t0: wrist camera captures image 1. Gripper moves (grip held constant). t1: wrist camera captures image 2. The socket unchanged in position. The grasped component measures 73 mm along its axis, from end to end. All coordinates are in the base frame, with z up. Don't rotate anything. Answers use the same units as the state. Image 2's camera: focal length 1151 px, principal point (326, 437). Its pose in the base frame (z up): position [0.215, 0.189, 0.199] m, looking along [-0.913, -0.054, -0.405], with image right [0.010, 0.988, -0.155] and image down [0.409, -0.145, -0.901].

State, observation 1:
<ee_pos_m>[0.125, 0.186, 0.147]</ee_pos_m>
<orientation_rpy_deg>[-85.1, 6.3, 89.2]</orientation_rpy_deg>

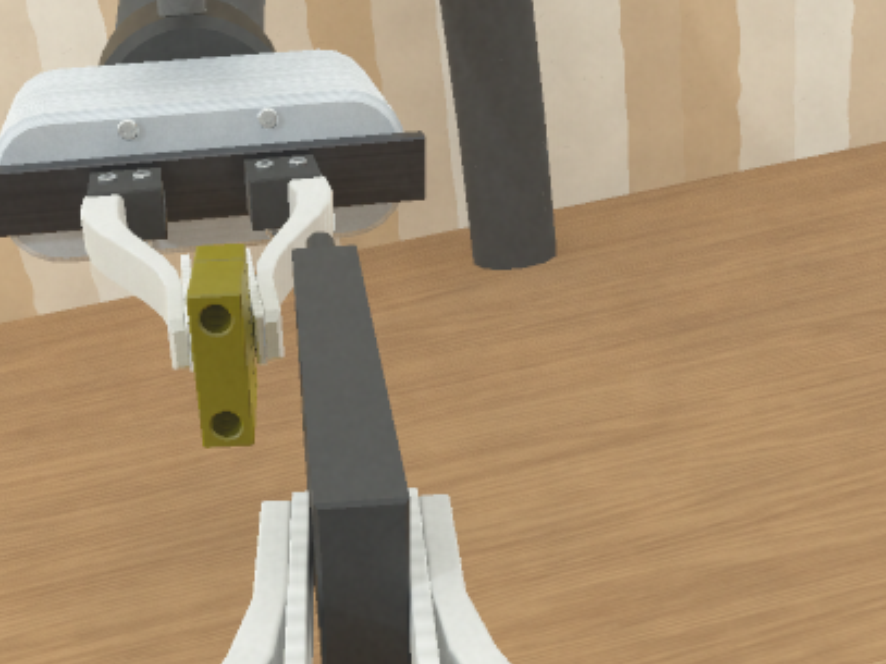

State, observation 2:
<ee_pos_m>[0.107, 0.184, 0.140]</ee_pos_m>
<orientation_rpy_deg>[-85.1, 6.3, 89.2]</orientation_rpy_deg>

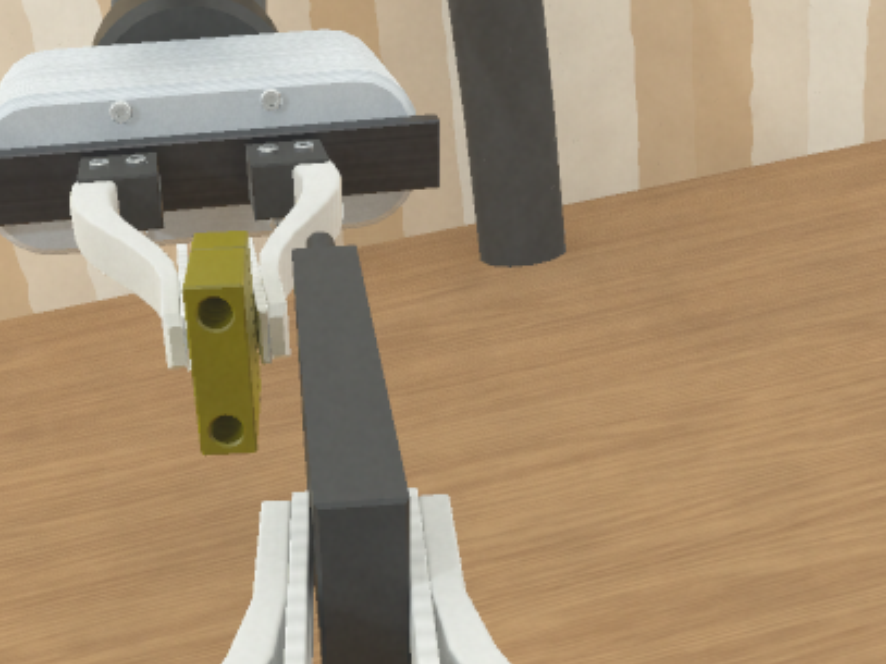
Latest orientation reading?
[-85.1, 6.3, 89.2]
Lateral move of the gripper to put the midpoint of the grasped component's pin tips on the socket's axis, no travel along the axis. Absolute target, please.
[0.106, 0.167, 0.131]
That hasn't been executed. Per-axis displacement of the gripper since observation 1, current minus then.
[-0.018, -0.002, -0.007]
